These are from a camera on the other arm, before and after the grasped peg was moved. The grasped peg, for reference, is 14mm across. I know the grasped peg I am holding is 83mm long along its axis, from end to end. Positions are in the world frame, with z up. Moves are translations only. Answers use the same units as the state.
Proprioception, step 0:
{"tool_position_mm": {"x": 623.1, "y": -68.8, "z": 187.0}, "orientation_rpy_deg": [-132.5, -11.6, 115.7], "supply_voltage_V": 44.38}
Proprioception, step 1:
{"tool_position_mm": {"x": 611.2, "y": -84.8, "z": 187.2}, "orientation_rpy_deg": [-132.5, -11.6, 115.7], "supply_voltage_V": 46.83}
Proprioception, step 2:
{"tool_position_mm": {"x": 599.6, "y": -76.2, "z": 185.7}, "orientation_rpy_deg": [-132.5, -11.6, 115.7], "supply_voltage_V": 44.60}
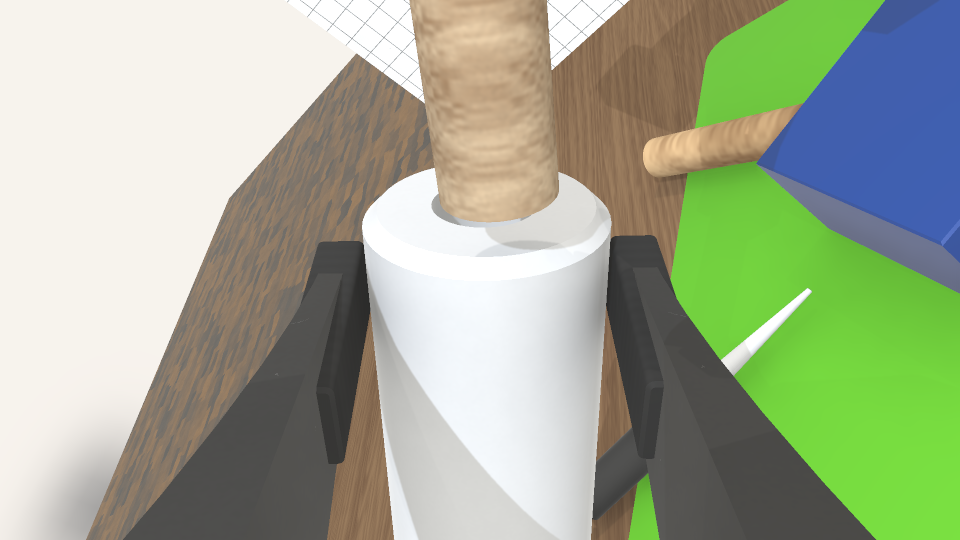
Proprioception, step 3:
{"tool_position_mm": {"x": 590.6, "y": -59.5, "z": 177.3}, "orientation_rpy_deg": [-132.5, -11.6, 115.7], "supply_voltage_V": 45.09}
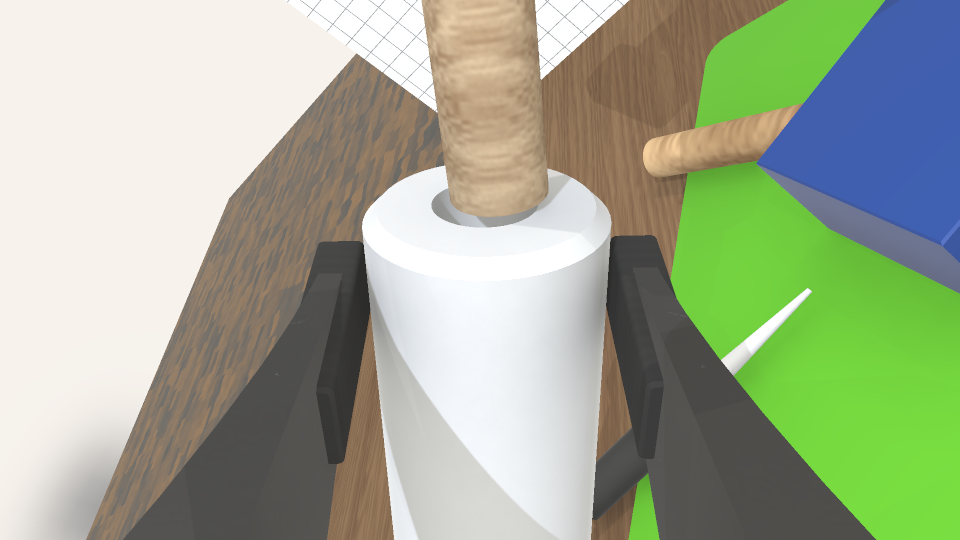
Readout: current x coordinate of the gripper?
590.6
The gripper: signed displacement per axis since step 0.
{"x": -32.5, "y": 9.3, "z": -9.7}
